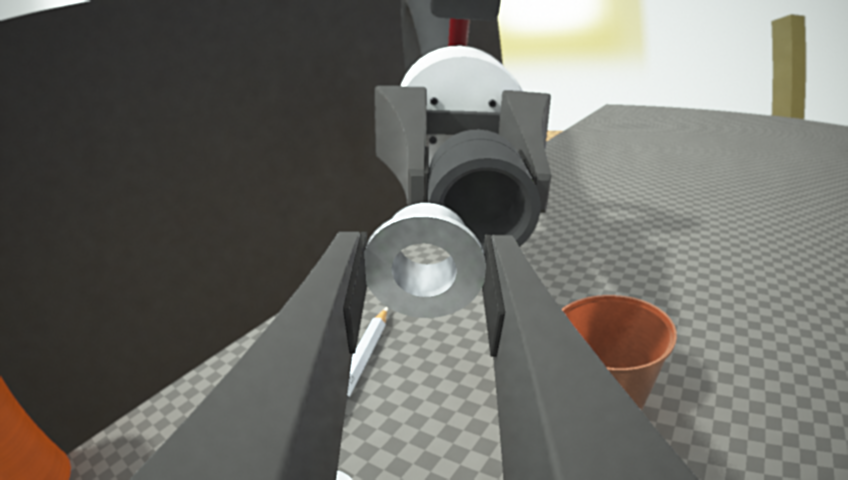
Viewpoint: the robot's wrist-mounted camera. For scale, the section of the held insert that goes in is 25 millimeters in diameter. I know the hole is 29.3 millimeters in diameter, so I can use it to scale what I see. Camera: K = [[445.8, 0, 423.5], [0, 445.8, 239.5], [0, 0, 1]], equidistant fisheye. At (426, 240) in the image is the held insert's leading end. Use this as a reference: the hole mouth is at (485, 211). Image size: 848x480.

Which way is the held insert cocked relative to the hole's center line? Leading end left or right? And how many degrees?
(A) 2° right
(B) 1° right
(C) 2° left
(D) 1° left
A
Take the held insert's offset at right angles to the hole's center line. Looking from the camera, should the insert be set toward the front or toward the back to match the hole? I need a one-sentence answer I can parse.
It should be set toward the back.
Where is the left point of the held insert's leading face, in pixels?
(386, 244)
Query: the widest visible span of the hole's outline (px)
85
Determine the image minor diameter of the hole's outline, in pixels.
75
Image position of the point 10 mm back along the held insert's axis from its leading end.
(425, 259)
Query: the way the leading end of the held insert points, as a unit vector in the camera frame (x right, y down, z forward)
[0.06, -0.52, 0.85]
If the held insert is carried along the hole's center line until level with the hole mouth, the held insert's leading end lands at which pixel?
(427, 211)
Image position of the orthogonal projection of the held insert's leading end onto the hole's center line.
(491, 241)
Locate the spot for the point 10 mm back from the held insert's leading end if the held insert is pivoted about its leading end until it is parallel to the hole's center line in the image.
(426, 258)
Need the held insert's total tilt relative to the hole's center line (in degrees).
3
